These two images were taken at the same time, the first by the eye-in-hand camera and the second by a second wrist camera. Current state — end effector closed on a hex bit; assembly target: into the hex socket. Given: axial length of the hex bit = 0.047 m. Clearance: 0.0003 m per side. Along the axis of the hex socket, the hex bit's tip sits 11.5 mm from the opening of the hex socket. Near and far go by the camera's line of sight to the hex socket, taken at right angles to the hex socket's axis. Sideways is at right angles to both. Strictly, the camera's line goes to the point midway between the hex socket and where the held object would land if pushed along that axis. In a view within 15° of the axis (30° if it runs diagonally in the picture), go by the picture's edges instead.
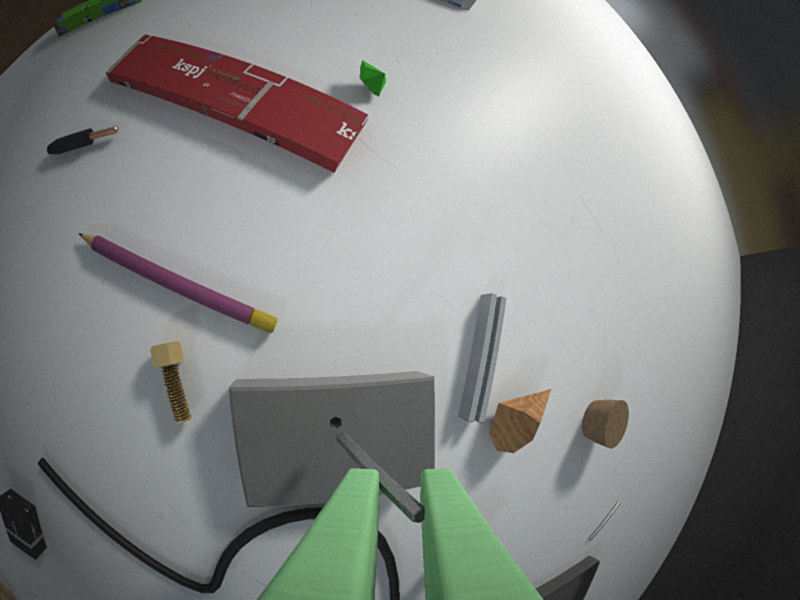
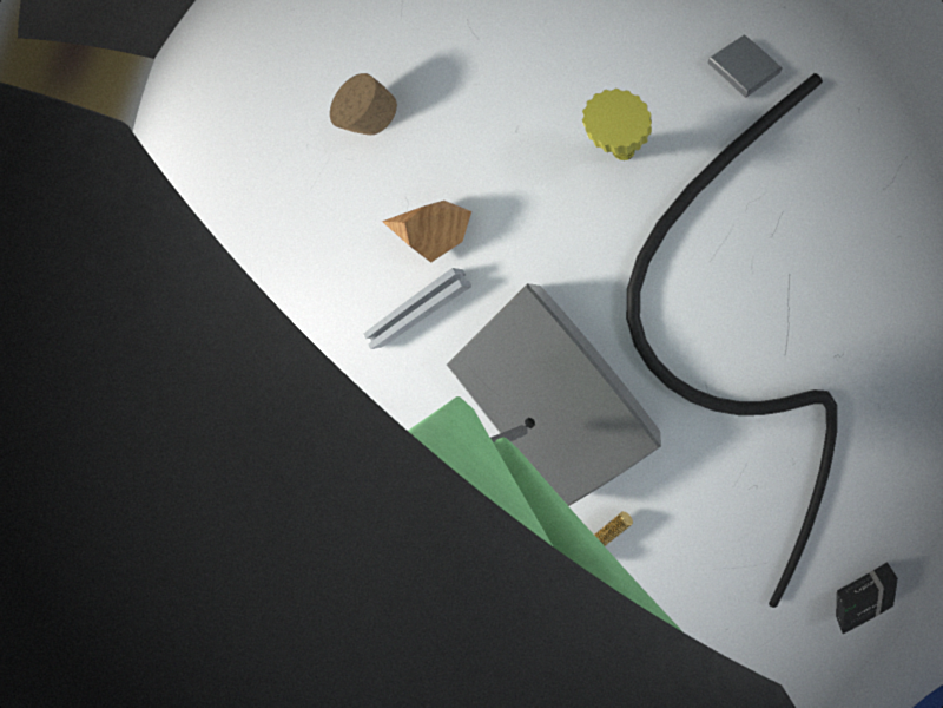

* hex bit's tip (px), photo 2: (523, 430)
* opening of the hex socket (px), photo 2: (529, 422)
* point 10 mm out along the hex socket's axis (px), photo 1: (340, 431)
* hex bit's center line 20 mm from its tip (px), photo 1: (366, 463)
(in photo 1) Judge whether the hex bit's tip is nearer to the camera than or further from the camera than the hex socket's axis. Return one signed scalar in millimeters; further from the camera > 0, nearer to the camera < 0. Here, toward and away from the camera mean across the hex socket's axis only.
1
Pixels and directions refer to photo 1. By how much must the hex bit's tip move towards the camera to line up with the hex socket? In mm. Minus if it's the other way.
1
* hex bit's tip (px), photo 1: (341, 436)
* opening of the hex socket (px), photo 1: (335, 422)
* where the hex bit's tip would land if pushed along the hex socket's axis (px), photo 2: (532, 421)
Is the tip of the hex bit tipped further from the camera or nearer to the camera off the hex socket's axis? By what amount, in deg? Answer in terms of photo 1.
nearer, 7 degrees
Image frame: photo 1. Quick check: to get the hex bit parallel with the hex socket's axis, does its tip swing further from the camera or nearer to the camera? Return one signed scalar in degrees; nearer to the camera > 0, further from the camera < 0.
-7
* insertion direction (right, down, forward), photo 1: [-0.36, 0.08, 0.93]
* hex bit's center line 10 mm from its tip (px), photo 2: (511, 435)
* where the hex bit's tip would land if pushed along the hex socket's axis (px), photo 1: (335, 426)
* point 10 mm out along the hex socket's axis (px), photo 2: (521, 431)
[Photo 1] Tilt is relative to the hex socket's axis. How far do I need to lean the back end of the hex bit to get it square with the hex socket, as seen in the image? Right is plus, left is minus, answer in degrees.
-7°
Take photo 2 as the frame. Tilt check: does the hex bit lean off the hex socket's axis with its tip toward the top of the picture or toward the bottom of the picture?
down
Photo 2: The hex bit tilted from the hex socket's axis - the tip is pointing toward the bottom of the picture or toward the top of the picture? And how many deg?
down, 9 degrees
